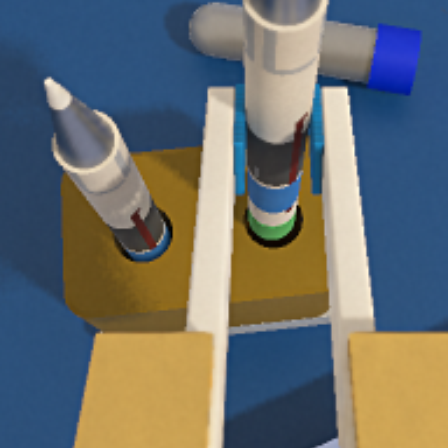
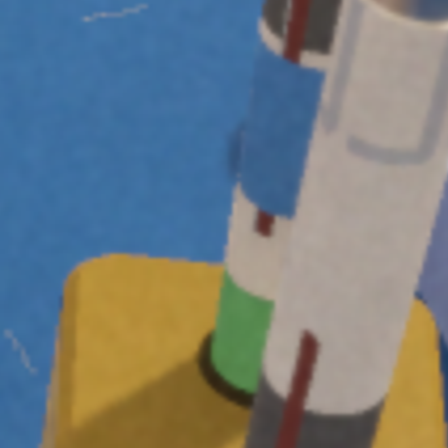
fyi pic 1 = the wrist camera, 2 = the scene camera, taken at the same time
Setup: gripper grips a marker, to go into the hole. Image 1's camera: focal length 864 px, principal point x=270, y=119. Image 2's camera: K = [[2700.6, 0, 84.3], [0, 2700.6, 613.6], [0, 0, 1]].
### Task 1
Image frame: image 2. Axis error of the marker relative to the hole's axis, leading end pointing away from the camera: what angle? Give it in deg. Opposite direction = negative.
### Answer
-1
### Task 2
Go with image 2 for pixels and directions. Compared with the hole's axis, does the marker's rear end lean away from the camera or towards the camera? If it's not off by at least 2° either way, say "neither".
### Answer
neither
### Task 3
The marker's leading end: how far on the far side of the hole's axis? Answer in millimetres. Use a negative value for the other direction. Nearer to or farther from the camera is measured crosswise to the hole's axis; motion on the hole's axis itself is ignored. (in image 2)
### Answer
-0.5
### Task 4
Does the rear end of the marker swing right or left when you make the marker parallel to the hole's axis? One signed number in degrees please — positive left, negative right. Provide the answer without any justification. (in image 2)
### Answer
-2
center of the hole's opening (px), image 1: x=273, y=219
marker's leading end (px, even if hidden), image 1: x=271, y=218
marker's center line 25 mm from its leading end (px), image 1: x=273, y=188
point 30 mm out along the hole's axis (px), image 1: x=273, y=187
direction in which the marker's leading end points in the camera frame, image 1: [-0.02, 0.38, 0.92]
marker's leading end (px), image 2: x=264, y=364
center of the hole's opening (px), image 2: x=266, y=364
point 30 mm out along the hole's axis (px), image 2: x=315, y=145
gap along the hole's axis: 0.4 mm
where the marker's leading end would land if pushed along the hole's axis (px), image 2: x=263, y=366
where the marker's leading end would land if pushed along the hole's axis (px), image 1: x=271, y=218
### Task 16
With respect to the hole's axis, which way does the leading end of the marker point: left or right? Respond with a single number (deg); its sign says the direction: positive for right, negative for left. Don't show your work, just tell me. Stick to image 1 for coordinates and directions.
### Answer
-1
